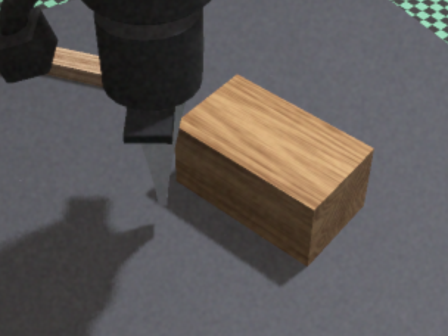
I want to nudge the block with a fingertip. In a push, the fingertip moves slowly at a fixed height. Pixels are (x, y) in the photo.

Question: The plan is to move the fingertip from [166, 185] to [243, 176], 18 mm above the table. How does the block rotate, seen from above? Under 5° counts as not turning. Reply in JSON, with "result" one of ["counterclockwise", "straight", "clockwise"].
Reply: {"result": "clockwise"}
